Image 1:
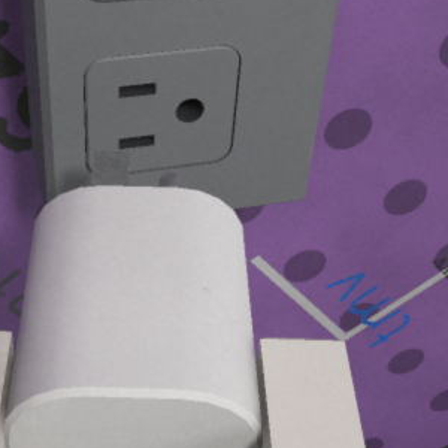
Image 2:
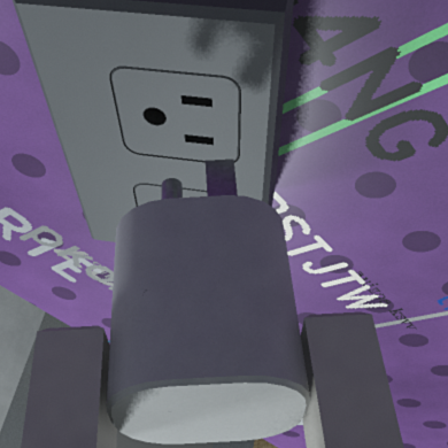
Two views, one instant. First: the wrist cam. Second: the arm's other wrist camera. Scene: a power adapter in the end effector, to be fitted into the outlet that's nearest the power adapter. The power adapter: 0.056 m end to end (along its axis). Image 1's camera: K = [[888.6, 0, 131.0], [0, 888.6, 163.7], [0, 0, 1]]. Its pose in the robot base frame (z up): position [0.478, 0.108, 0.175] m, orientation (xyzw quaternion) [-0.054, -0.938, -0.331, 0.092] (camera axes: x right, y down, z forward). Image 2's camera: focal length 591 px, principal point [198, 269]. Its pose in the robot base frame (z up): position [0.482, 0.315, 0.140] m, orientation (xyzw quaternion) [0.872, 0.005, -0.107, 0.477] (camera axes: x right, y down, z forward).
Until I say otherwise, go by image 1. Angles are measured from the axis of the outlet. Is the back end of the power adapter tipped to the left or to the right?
left

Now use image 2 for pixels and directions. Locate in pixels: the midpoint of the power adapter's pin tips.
[197, 182]

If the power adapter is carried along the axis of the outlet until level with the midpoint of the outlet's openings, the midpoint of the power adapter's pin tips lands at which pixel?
[212, 122]

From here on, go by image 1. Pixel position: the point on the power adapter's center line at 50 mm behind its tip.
[133, 417]

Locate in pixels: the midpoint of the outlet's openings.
[161, 113]

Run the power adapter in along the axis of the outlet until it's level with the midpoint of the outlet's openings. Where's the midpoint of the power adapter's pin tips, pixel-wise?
[118, 119]

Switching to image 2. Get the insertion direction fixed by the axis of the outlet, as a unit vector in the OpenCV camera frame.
[0.19, -0.83, 0.52]

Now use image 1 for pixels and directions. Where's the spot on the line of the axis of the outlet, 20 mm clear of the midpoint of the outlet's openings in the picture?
[187, 175]

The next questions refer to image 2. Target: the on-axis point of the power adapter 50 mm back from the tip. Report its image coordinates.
[207, 385]

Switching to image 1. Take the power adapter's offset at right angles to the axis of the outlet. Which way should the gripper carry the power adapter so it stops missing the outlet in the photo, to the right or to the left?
It should carry it to the right.

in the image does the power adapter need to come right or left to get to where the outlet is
right

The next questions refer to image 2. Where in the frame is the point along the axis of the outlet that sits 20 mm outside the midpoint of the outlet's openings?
[159, 179]

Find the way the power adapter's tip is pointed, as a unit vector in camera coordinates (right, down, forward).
[-0.04, -0.82, 0.58]

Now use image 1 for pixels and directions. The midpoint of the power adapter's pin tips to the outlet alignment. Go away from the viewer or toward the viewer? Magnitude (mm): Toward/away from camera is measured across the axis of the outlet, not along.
away, 2.6 mm

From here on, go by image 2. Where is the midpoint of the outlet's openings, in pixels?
[177, 119]

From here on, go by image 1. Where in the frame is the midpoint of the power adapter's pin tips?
[139, 179]

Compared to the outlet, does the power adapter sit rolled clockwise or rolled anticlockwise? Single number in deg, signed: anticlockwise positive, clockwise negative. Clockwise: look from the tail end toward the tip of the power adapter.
0

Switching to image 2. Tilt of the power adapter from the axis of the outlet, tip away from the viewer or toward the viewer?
away

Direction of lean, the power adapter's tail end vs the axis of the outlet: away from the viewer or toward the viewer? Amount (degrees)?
toward, 6°

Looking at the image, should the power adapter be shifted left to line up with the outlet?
Yes

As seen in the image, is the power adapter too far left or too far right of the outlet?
Too far right
